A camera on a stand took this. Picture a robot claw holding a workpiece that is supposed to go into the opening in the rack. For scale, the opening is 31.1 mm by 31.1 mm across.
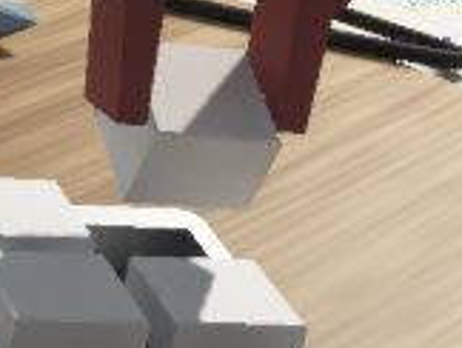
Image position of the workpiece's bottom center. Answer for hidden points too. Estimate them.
(167, 160)
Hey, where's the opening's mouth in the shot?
(150, 256)
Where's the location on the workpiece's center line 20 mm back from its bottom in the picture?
(197, 100)
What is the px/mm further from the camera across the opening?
1.8
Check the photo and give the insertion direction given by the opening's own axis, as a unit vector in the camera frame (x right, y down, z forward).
[-0.13, 0.92, 0.37]
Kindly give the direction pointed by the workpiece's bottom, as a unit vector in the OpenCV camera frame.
[-0.21, 0.73, 0.65]
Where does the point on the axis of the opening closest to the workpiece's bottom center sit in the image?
(174, 154)
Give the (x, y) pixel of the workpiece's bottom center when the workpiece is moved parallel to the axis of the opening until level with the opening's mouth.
(143, 262)
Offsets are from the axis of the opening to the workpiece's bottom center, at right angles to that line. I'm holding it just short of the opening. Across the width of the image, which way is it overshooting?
To the left.
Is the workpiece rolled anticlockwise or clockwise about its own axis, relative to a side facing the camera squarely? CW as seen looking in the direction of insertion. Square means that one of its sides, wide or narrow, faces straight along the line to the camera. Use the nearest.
anticlockwise
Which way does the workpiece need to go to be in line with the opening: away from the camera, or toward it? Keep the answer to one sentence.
It needs to go away from the camera.
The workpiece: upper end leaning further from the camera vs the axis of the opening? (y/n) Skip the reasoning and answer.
no
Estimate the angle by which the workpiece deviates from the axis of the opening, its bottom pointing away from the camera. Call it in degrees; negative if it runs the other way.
18
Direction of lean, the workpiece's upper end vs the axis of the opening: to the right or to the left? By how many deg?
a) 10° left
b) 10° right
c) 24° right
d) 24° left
b
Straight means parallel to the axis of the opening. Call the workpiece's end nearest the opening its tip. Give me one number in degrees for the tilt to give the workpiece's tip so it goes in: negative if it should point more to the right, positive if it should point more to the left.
-10°
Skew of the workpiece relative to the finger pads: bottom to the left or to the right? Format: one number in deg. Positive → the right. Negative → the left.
-2
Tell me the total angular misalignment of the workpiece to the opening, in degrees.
20°
